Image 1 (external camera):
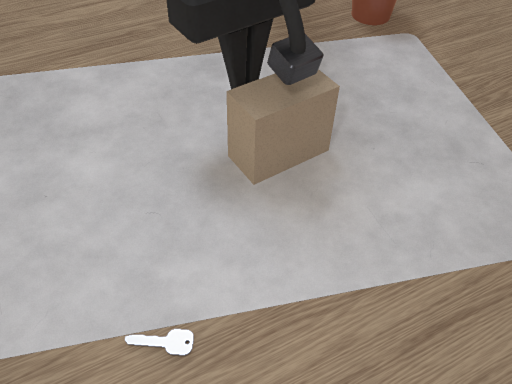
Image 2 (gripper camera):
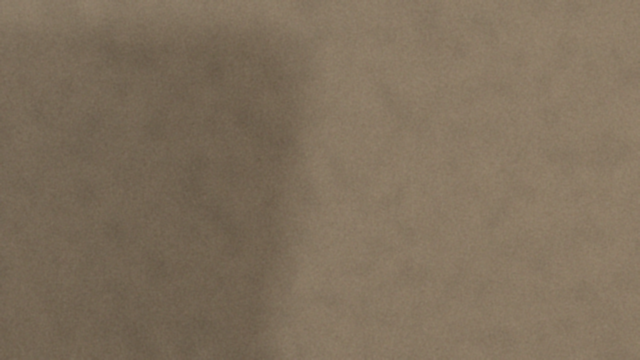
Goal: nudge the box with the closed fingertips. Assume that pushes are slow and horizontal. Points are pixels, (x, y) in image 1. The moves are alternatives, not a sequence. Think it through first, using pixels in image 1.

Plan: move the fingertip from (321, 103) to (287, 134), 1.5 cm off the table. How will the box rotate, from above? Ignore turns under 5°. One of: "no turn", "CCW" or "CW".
Center of mass: (281, 122)
The line of the push goes through the center of mass.
That leaves almost no lever to turn it.
Answer: no turn

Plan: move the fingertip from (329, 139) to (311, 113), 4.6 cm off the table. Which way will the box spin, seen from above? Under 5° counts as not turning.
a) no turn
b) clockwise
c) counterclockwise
Center of mass: (281, 122)
Looking along the push, its line passes 3.3 cm right of the center of mass.
Pushing on the right turns it counterclockwise.
Answer: c

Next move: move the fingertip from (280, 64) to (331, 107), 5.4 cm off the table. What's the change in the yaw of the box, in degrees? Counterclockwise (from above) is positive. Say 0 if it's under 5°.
Center of mass: (281, 122)
Looking along the push, its line passes 4.8 cm left of the center of mass.
Pushing on the left turns it clockwise.
Answer: -41

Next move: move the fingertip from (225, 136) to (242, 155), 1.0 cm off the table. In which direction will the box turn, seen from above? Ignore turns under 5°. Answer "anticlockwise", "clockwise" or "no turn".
Center of mass: (281, 122)
Looking along the push, its line passes 4.0 cm right of the center of mass.
Pushing on the right turns it counterclockwise.
Answer: anticlockwise

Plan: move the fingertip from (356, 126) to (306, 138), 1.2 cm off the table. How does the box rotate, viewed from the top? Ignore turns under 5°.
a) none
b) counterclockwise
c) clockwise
Center of mass: (281, 122)
Looking along the push, its line passes 0.1 cm left of the center of mass.
That leaves almost no lever to turn it.
Answer: a
